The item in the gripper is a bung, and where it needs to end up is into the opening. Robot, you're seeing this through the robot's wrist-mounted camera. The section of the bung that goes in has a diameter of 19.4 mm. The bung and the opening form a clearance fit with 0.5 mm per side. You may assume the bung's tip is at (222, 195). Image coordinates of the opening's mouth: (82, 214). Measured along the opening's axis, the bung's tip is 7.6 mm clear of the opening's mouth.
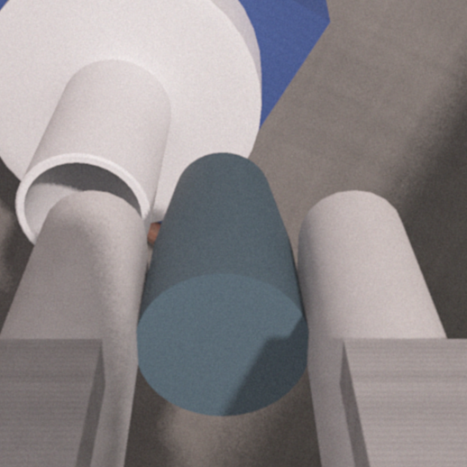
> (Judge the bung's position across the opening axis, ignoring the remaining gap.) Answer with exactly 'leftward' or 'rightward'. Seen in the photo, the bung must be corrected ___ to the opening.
leftward

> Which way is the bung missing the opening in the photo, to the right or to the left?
It's missing it to the right.

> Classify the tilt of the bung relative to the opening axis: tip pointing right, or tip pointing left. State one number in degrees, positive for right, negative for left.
-1

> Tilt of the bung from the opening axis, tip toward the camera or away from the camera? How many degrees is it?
5° away

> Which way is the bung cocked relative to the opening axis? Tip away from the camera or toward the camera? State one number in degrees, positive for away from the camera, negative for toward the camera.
+5

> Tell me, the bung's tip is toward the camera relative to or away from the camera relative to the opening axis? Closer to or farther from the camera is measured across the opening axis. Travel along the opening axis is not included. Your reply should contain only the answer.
toward
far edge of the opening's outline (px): (75, 260)
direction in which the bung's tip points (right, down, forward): [0.00, -0.47, 0.88]
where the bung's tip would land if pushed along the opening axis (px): (224, 172)
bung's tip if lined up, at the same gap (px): (74, 239)
